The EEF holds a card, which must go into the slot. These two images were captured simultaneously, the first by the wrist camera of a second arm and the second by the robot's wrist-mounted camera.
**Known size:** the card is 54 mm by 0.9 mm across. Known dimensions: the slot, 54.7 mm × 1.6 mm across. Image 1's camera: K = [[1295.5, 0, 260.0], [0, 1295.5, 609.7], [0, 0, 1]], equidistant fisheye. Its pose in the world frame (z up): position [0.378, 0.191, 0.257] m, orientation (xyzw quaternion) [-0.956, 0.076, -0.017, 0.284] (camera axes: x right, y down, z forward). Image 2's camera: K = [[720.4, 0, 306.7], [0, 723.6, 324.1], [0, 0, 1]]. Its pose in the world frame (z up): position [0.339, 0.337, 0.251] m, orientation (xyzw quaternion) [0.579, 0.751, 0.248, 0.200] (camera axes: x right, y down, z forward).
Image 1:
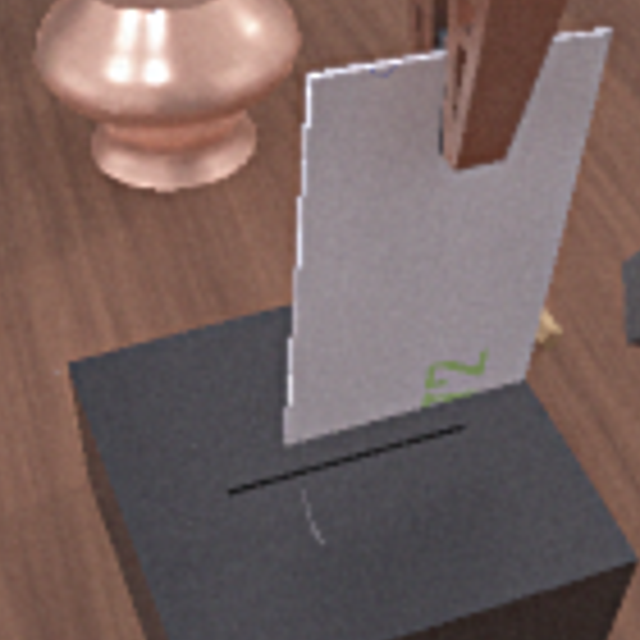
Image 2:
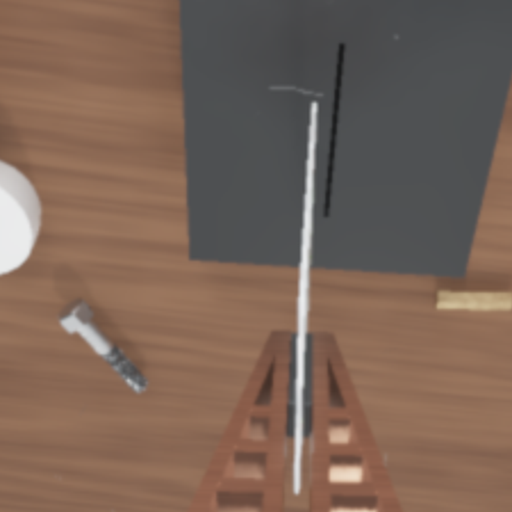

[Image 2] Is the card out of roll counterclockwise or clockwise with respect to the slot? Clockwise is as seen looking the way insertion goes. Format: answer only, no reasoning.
Counterclockwise

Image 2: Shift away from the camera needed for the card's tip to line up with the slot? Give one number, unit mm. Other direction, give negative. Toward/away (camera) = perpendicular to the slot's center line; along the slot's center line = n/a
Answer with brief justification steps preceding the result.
Image 2: tip at [311, 192], slot at [333, 137]
Image 1: tip at [408, 409], slot at [349, 458]
Let g be the gap along the axis, d the offset away from image 2's camera, and s the offset to the right in image 2
s ≈ -6.7 mm
In image 2 it looks 15.2 mm out along the axis: 0.39 g + 0.92 d + 0.04 s = 15.2
In image 1 it looks 10.7 mm out along the axis: 0.64 g + 0.38 d + 0.67 s = 10.7
Solving: g = 18.4 mm, d = 9.0 mm
Answer: -9.0

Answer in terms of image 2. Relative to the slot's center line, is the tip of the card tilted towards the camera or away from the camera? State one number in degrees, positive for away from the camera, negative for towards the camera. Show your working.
Tip at [311, 192]
50 mm back along its center line: [305, 297]
If it were straight, that would be at [309, 291]
The difference has a component of 6.0 px away from the camera
At about 3.51 px/mm, that's 6.0 / 3.51 = 1.7 mm
Its rear end leans asin(1.7 / 50) = 2° that way, so its tip points towards the camera
Answer: -2

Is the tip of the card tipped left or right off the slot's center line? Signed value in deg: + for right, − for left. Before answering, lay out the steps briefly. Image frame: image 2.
Tip at [311, 192]
50 mm back along its center line: [305, 297]
If it were straight, that would be at [309, 291]
The difference has a component of 4.0 px left
At about 4.25 px/mm, that's 4.0 / 4.25 = 0.9 mm
Its rear end leans asin(0.9 / 50) = 1° that way, so its tip points right
Answer: +1
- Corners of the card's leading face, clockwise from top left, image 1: [291, 441], [516, 378], [518, 381], [292, 444]
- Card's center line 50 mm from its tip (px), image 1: [440, 221]
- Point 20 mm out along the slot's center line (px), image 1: [353, 395]
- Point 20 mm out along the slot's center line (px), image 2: [334, 165]
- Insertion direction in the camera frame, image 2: [0.01, -0.60, 0.80]
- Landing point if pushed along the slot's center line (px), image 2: [311, 165]
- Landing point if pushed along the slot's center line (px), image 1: [401, 466]

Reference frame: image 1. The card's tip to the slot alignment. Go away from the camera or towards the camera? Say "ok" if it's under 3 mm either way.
ok
